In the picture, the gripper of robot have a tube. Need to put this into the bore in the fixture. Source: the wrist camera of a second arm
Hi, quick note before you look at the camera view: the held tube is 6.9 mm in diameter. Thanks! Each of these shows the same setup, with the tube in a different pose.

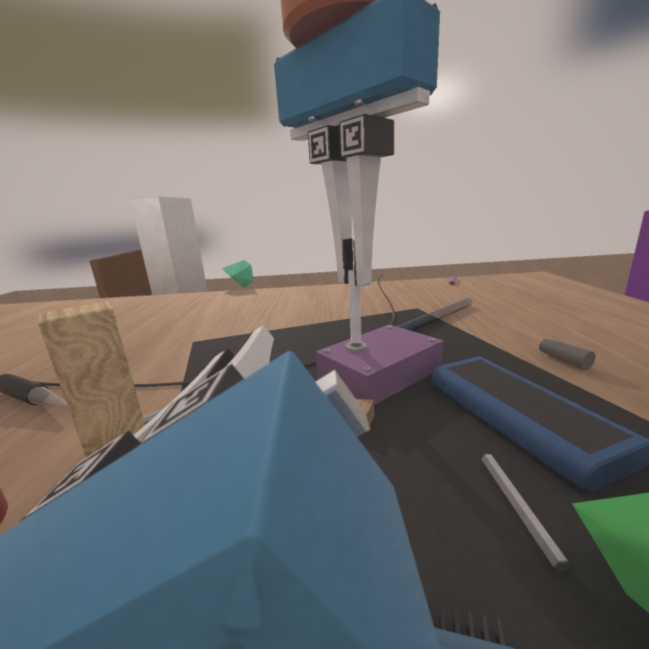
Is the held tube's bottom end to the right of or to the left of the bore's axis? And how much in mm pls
0 mm
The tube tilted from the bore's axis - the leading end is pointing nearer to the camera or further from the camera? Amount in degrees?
0°
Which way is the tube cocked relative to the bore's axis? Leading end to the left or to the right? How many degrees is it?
0°
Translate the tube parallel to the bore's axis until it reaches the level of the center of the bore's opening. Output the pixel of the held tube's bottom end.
x=356, y=344
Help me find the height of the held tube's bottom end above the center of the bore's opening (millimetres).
3

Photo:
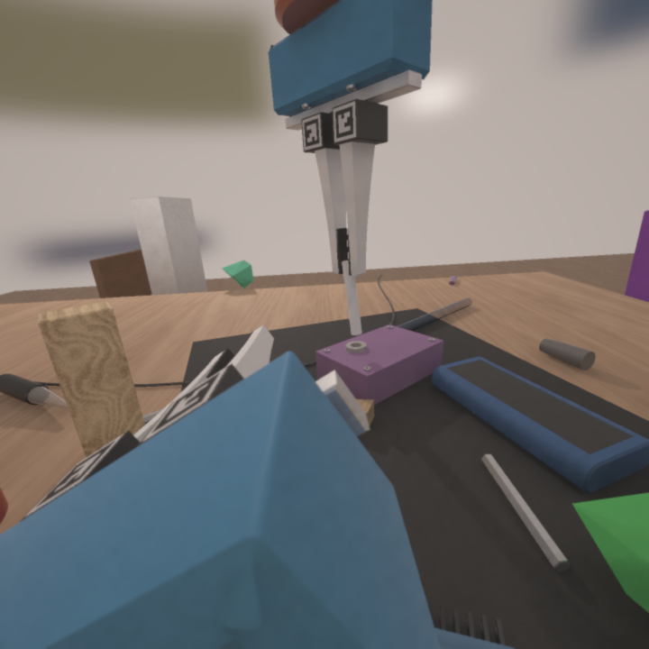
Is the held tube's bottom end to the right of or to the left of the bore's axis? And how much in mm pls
1 mm right
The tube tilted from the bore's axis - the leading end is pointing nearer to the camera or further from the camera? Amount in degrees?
5° nearer
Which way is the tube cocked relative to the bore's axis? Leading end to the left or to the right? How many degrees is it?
5° right
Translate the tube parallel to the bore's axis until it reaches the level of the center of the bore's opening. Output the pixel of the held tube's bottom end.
x=357, y=346
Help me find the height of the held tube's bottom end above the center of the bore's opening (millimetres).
9

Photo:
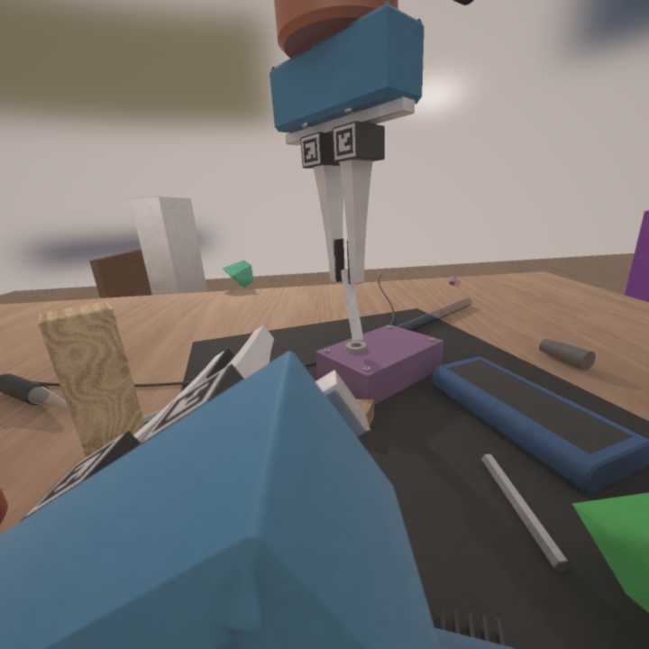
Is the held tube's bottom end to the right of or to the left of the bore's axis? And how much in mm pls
1 mm right
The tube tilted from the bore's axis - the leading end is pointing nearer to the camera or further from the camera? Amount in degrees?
25° nearer
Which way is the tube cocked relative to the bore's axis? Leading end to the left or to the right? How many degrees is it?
8° right
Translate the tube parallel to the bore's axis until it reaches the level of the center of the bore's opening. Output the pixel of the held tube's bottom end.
x=358, y=348
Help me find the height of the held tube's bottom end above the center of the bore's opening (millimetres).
6

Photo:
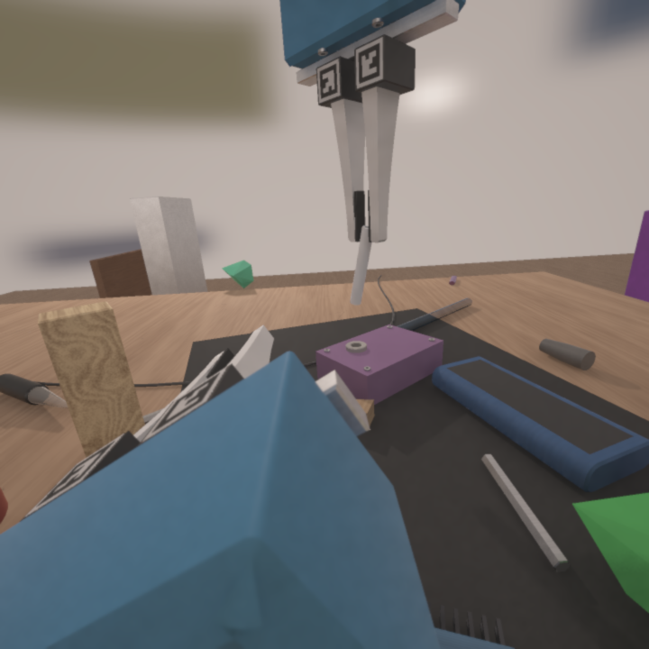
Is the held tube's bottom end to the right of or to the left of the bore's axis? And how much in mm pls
0 mm
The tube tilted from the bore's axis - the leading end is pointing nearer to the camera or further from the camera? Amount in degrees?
9° further
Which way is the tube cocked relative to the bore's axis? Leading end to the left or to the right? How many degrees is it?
11° left
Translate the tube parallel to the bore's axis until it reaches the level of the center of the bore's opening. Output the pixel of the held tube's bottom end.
x=356, y=346
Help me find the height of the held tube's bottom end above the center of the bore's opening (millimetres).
30

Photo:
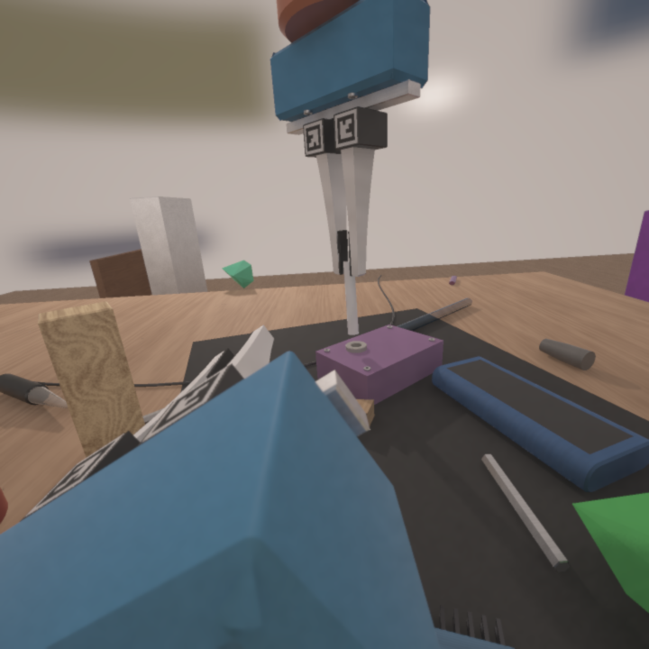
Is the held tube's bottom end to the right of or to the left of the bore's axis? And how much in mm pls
2 mm left
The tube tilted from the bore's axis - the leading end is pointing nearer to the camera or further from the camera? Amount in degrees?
8° nearer
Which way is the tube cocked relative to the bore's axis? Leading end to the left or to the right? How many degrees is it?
2° right
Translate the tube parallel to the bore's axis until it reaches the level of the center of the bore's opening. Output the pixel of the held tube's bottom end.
x=353, y=344
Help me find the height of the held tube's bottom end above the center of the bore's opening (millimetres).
8

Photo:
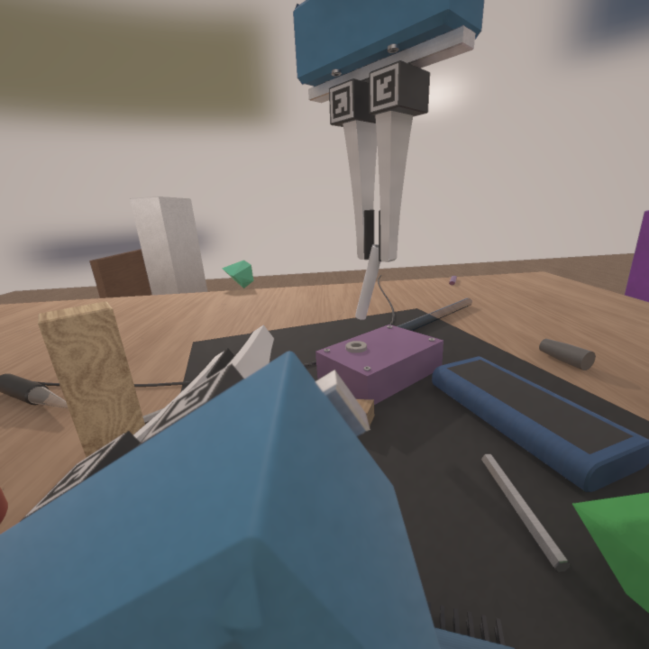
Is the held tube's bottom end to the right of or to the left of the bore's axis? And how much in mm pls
3 mm right
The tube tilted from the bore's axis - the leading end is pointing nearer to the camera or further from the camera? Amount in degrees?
12° further
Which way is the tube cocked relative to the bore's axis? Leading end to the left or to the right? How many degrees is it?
14° left
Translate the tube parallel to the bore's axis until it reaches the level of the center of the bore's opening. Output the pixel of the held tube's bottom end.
x=361, y=346
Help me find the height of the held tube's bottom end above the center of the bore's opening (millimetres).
21

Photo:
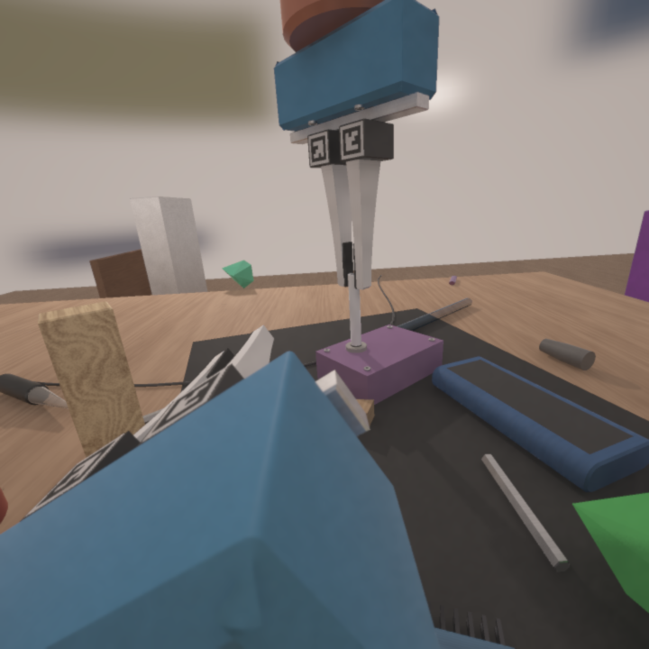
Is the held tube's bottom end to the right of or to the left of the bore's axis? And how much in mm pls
0 mm
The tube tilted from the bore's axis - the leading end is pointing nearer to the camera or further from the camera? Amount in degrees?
0°
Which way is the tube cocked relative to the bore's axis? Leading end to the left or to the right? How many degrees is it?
0°
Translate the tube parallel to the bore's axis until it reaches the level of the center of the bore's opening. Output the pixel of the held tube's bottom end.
x=356, y=344
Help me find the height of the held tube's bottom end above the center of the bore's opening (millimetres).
1

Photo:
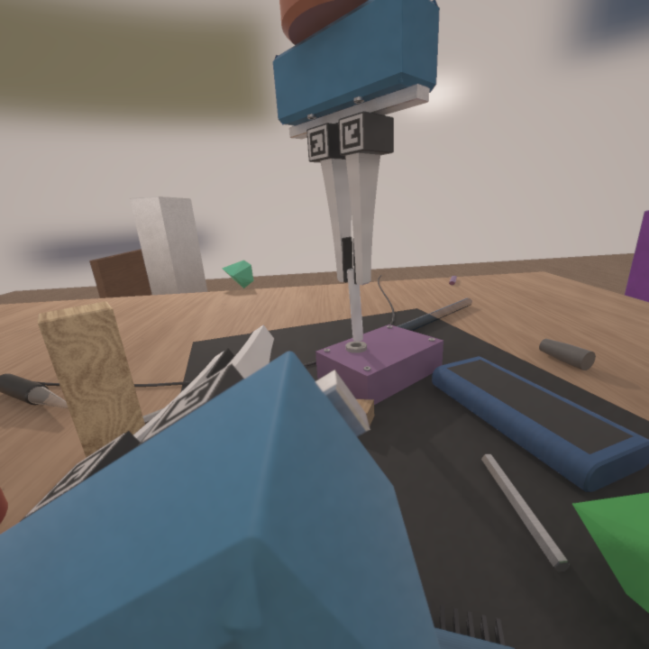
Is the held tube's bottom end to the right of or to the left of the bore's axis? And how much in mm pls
1 mm right
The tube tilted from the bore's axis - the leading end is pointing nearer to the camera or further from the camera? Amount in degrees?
3° further
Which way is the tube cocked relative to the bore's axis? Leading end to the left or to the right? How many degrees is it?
3° right
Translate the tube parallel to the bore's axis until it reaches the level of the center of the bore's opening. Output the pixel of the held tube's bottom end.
x=358, y=343
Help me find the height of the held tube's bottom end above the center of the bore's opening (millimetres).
4
